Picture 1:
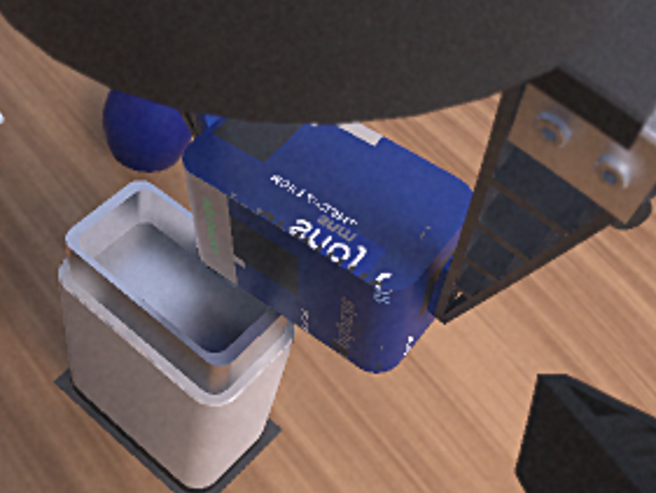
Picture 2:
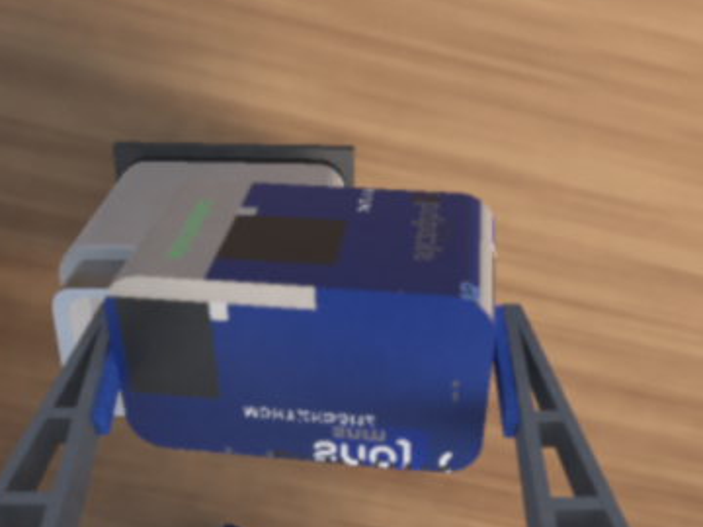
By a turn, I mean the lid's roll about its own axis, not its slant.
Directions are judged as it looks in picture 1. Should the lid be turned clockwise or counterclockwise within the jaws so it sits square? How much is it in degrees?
0 deg
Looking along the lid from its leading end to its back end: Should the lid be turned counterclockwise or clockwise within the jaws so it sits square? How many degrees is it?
0 deg
